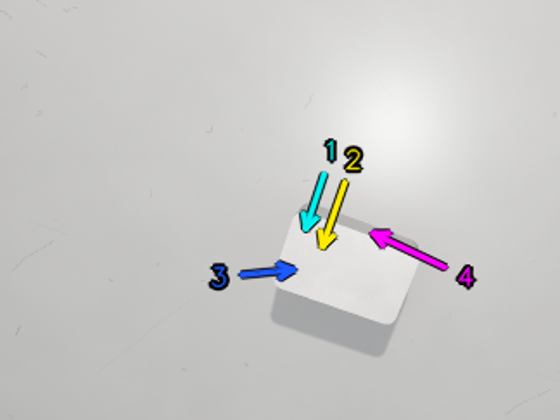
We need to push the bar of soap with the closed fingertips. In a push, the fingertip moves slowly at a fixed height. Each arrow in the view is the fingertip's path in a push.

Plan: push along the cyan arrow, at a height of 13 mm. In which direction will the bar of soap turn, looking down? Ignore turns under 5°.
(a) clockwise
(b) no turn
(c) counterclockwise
c
